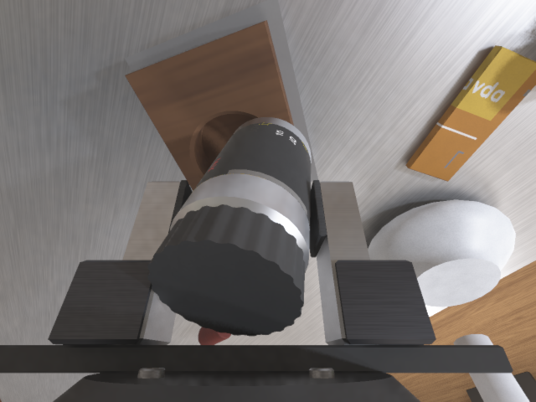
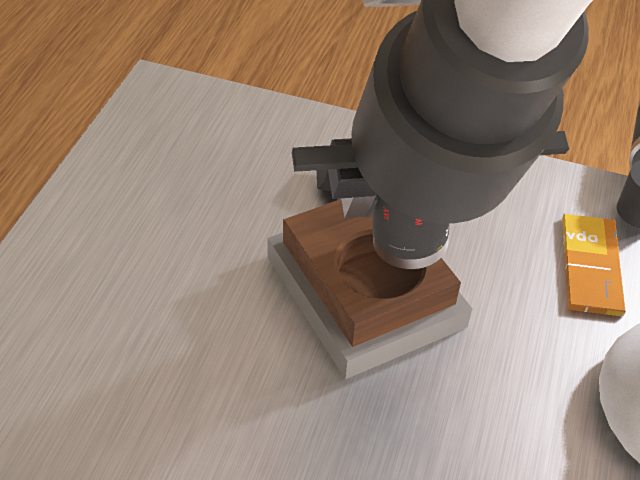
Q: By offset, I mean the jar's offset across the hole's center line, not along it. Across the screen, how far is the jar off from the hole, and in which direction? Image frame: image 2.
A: 14.8 mm to the right
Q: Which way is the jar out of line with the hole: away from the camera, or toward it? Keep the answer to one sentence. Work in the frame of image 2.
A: It is out of line away from the camera.
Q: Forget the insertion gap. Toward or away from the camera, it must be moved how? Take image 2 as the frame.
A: Toward the camera
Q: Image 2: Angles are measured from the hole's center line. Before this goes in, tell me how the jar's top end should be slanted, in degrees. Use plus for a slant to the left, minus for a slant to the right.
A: -6°
